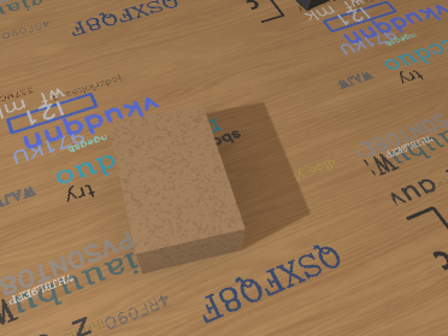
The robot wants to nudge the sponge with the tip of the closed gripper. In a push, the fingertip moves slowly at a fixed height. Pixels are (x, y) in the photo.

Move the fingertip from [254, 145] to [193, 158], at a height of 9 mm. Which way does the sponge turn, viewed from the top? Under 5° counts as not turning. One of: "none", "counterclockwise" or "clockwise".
counterclockwise

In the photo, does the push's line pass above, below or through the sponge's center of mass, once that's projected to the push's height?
Above it

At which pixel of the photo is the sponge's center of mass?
[173, 185]

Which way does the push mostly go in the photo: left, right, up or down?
left
